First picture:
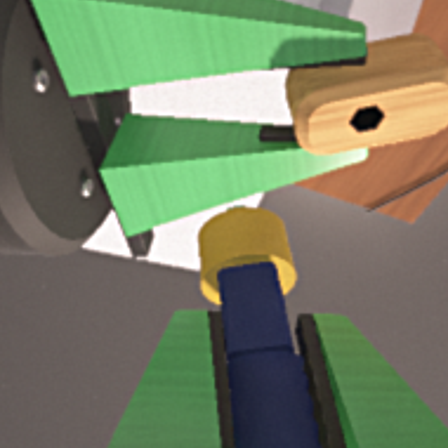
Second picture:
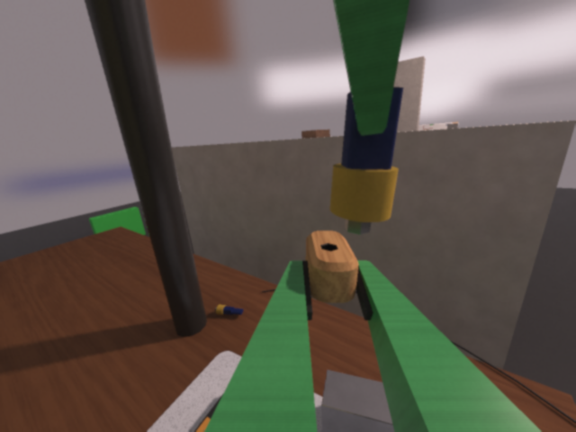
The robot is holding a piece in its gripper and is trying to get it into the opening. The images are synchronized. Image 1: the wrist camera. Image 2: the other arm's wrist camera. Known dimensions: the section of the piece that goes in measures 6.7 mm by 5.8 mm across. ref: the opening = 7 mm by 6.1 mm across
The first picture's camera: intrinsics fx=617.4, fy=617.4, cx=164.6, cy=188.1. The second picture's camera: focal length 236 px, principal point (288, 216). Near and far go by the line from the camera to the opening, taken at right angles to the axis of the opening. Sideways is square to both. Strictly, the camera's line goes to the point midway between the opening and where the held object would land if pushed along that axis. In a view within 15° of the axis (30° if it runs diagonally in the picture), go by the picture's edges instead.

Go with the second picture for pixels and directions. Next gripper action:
Turn the piece 2 degrees counterclockwise, as seen from its back end. Shift the piece 8 mm left and 29 mm away from the camera. Then guide it straight in.
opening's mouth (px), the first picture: (367, 119)
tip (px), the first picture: (237, 215)
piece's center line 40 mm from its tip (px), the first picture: (269, 408)
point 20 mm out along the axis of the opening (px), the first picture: (395, 182)
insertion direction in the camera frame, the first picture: [-0.02, -0.67, 0.74]
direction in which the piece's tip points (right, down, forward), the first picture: [-0.03, -0.68, 0.73]
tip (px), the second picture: (356, 230)
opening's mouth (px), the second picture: (329, 247)
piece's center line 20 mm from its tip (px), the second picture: (366, 151)
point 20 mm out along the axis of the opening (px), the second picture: (332, 200)
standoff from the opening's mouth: 20 mm
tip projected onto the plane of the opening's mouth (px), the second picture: (350, 293)
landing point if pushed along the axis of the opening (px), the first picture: (227, 150)

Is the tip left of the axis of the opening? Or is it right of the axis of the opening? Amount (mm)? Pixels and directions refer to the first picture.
left, 30 mm

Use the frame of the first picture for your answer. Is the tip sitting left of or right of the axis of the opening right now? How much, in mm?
left, 30 mm
